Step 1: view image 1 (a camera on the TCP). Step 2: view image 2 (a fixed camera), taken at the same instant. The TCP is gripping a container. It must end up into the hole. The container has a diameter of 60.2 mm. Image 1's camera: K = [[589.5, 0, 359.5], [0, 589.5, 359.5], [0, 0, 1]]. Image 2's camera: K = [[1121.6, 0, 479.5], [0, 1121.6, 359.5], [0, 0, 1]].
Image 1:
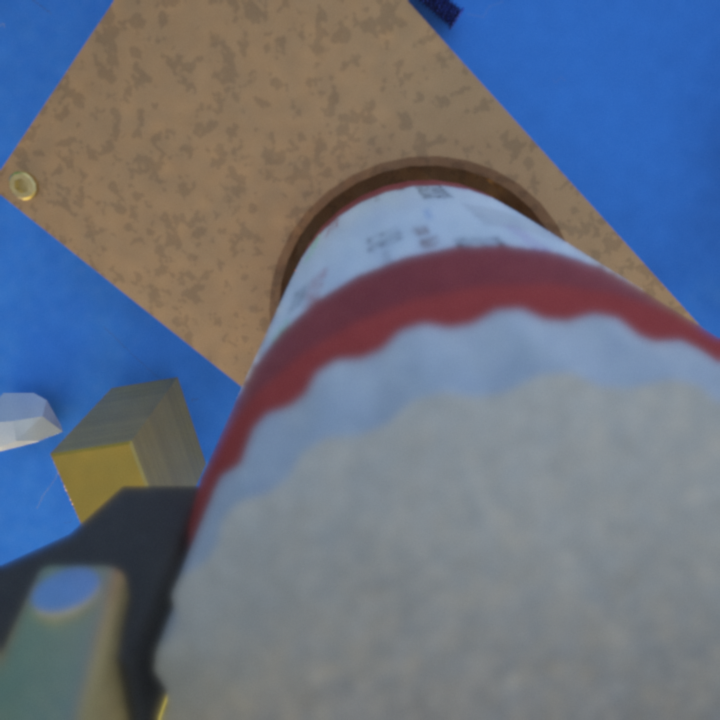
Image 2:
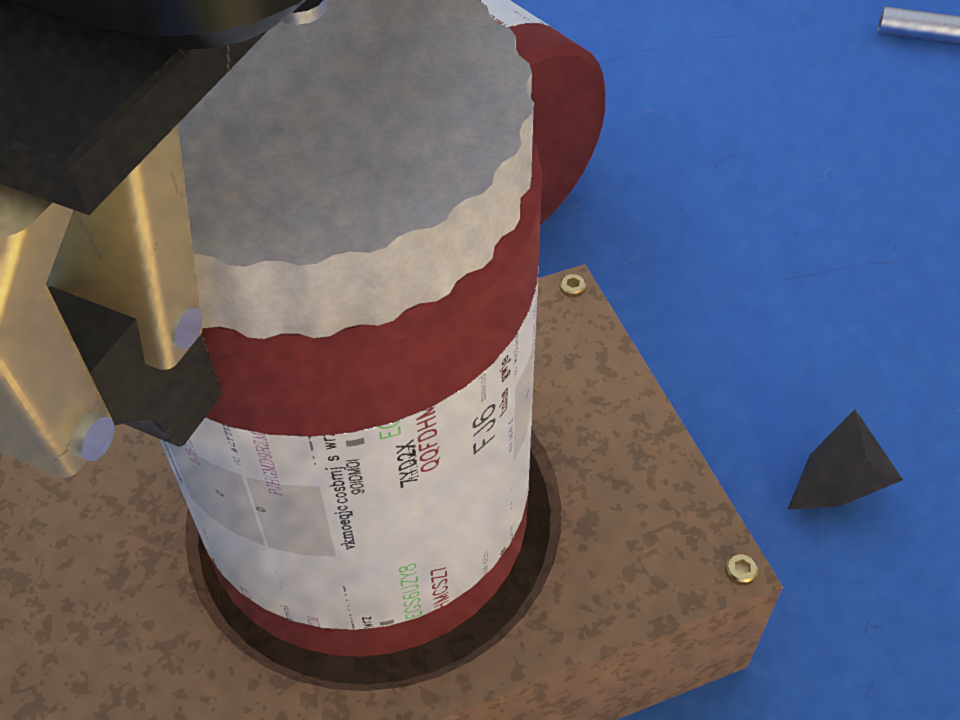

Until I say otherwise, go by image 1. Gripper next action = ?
It's lined up and straight, so slide it straight in.

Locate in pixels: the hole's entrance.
(422, 317)

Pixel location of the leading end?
(420, 314)

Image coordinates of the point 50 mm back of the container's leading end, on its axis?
(448, 416)

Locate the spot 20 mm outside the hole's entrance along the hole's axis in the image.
(431, 349)

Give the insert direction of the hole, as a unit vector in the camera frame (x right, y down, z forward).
[0.01, -0.38, 0.93]

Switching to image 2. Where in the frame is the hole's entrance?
(374, 509)

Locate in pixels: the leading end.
(368, 509)

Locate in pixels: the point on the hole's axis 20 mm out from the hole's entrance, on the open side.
(364, 451)

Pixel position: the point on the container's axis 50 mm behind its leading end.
(340, 345)

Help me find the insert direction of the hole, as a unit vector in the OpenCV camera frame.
[0.01, 0.62, 0.79]

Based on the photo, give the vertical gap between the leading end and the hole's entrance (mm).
0.2 mm

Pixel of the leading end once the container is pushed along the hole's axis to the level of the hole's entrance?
(368, 510)

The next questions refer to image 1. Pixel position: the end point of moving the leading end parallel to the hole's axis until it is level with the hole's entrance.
(420, 314)
